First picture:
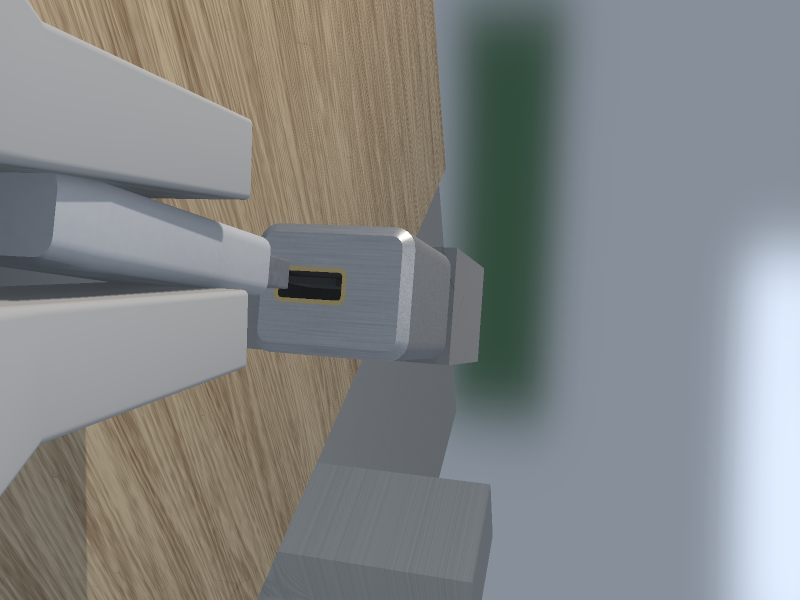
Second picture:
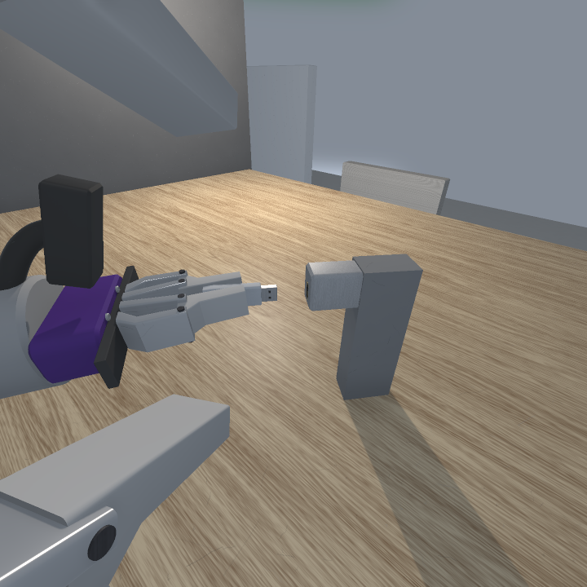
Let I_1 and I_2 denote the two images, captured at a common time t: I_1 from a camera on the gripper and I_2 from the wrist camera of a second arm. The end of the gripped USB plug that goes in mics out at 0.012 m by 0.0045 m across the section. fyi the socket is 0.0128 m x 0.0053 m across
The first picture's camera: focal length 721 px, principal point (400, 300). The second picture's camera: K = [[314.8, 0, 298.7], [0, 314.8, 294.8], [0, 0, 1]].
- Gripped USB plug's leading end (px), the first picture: (254, 272)
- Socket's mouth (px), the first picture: (309, 285)
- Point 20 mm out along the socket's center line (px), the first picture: (264, 274)
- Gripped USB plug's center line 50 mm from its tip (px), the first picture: (10, 217)
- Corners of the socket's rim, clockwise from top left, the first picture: (279, 269), (342, 273), (340, 300), (277, 296)
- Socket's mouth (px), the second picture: (307, 290)
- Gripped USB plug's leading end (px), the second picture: (276, 292)
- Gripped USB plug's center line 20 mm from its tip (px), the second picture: (250, 294)
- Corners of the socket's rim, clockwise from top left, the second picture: (307, 281), (308, 285), (307, 299), (306, 295)
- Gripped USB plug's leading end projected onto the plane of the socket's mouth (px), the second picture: (307, 290)
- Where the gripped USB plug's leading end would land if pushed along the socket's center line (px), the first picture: (309, 285)
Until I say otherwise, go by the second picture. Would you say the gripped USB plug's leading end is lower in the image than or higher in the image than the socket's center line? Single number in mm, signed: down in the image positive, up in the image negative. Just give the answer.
0
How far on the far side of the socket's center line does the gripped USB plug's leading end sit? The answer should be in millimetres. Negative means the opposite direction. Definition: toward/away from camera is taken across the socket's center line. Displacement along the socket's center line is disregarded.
0
